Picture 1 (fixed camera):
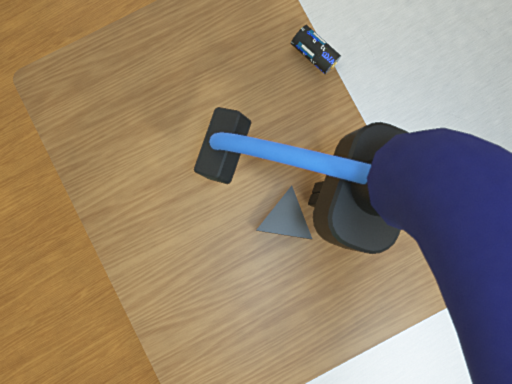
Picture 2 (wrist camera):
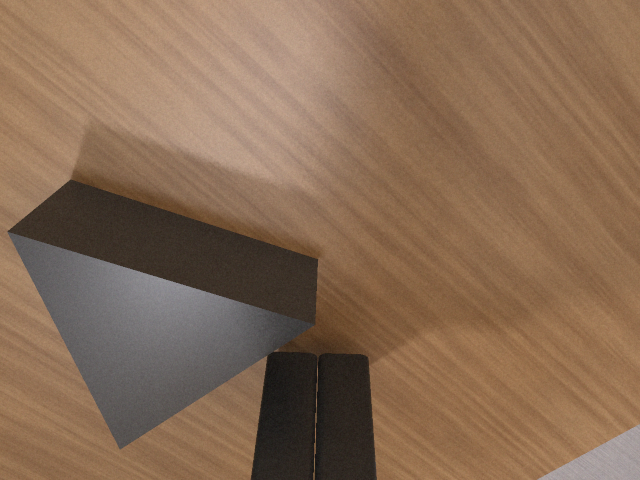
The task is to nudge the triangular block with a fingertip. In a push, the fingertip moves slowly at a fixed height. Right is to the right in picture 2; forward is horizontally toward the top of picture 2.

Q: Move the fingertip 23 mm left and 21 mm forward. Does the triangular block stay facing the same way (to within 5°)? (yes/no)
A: no

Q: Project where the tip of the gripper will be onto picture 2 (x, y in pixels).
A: (221, 298)

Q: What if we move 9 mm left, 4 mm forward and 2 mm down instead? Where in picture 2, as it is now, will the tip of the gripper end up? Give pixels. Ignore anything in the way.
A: (282, 350)

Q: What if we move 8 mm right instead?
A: (349, 367)

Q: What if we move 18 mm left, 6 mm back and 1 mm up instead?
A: (249, 384)
